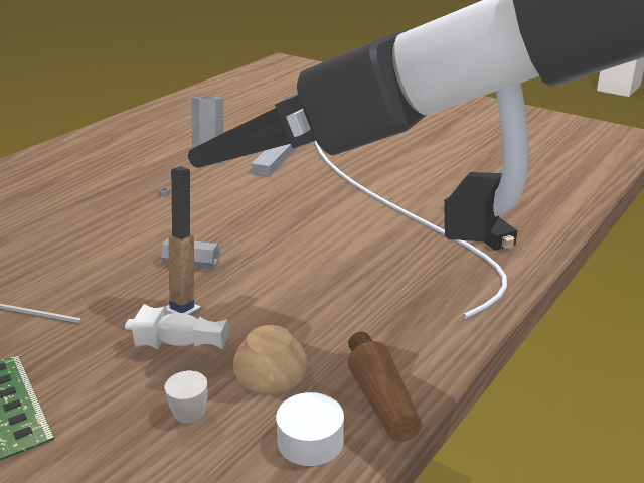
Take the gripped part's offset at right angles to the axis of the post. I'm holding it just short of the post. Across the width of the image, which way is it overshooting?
To the right.

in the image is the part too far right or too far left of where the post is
too far right

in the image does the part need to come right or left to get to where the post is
left

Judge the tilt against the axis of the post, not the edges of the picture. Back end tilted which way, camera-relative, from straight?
Away from the camera.

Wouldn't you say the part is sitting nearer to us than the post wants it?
Yes
